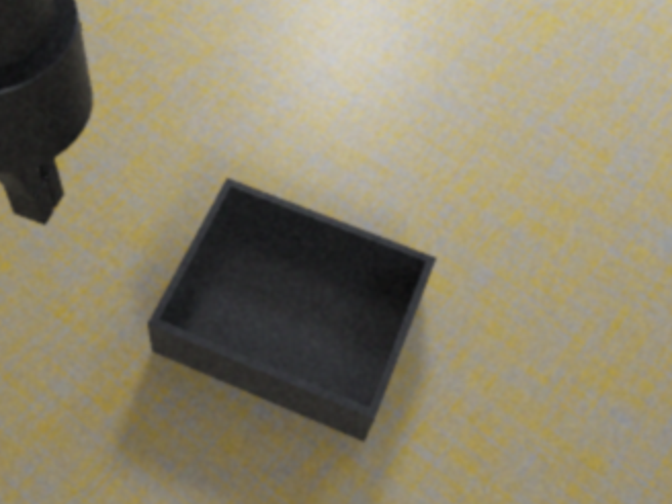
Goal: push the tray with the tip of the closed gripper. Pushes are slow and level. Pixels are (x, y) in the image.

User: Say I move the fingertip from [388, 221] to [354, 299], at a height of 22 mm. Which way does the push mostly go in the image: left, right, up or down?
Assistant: down

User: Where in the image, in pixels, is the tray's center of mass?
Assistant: [292, 309]

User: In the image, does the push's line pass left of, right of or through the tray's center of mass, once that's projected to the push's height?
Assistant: Right of it

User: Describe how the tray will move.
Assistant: It slides, and turns clockwise by about 20° (seen from above).
